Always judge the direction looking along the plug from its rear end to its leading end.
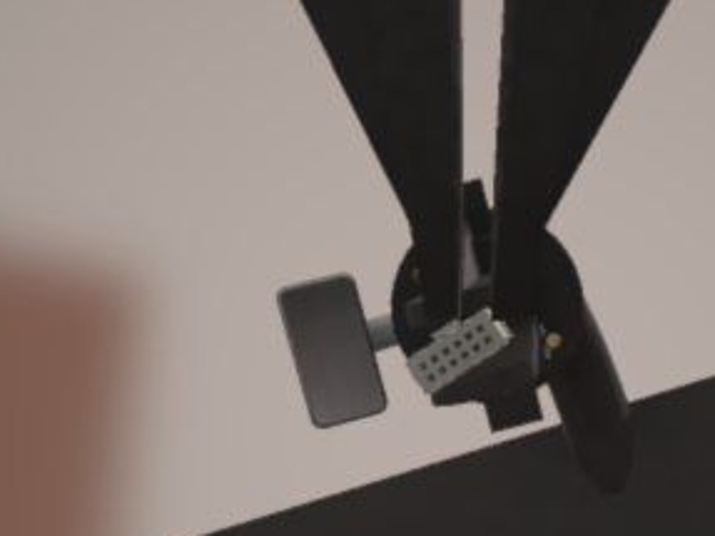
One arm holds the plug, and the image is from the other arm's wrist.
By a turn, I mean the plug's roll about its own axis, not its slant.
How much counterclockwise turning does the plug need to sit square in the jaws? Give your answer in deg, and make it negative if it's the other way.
19

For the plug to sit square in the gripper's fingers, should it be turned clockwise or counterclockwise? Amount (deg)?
Counterclockwise, 19°

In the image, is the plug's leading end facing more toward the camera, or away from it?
Toward
